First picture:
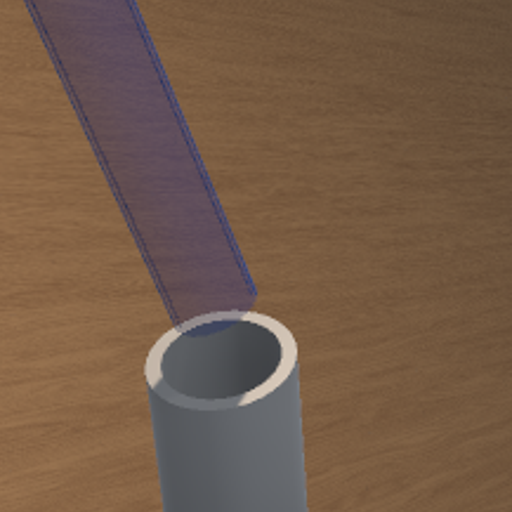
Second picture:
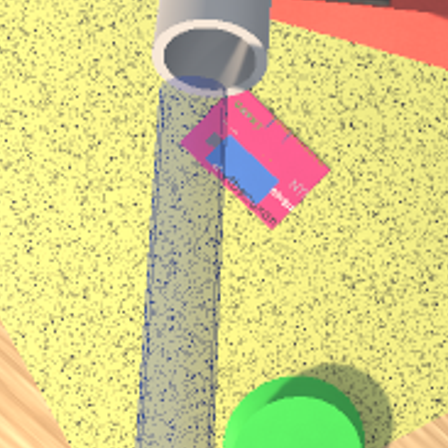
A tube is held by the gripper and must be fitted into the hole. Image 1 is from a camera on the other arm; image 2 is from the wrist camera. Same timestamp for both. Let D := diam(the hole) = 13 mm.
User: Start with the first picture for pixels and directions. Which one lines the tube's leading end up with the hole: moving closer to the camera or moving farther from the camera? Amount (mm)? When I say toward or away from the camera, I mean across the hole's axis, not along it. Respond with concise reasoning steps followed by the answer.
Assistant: The first picture: tip at x=215, y=306, hole at x=221, y=357
The second picture: tip at x=193, y=90, hole at x=210, y=59
Let g be the gap along the axis, d the offset away from the first picture's camera, and s the offset to the right in the first picture
s ≈ -0.2 mm
In the first picture it looks 5.4 mm out along the axis: 0.78 g + 0.63 d = 5.4
In the second picture it looks -1.8 mm across the axis (right is positive): -0.94 d - 0.35 s = -1.8
Solving: g = 5.3 mm, d = 2.0 mm
So: 2.0 mm closer
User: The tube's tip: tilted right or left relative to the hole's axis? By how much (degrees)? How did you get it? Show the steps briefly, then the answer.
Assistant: Tip at x=215, y=306
30 mm back along its center line: x=110, y=68
If it were straight, that would be at x=190, y=57
The difference has a component of 81.6 px left
At about 10.52 px/mm, that's 81.6 / 10.52 = 7.8 mm
Its rear end leans asin(7.8 / 30) = 15° that way, so its tip points right
So: 15° right
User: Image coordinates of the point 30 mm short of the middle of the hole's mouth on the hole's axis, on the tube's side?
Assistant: x=198, y=114
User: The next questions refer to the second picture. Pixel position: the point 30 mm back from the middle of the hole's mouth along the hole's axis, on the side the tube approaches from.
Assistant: x=192, y=237
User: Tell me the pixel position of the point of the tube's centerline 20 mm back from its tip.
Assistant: x=186, y=228
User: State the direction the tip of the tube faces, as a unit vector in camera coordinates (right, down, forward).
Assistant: [-0.01, -0.90, 0.43]
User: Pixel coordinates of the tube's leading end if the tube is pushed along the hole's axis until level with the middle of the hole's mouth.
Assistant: x=197, y=62
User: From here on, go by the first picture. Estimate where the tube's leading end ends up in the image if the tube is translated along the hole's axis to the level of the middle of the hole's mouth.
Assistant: x=219, y=346
